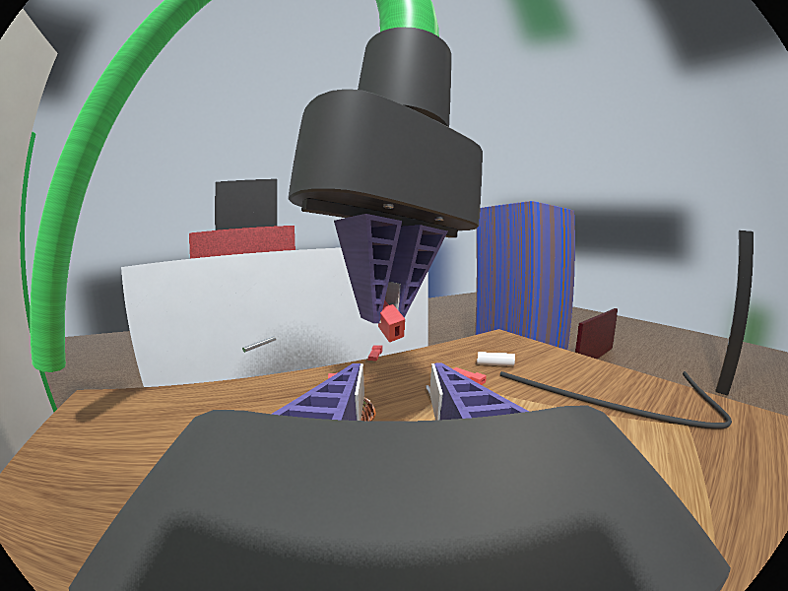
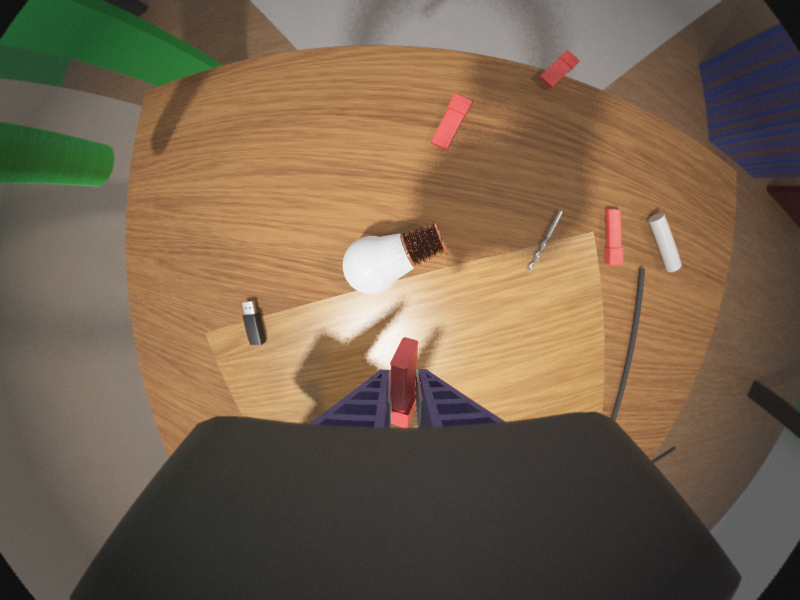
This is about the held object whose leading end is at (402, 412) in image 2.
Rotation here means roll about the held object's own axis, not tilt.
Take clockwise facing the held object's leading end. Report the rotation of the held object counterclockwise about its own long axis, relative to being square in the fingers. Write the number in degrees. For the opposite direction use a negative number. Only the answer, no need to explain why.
21
